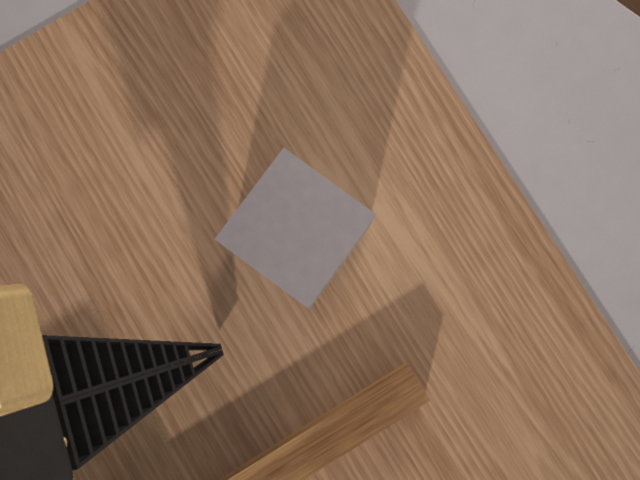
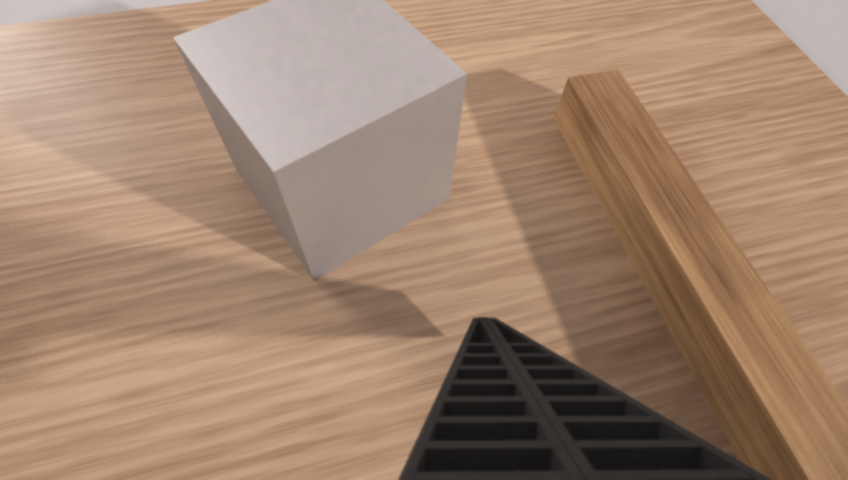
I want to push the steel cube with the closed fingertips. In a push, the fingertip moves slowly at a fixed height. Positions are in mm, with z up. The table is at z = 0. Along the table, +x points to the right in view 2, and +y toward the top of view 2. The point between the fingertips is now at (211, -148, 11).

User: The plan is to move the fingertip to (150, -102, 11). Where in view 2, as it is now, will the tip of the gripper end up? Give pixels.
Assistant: (300, 206)

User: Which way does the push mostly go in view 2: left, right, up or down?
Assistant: left

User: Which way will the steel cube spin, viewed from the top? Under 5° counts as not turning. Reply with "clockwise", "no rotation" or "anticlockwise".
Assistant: clockwise
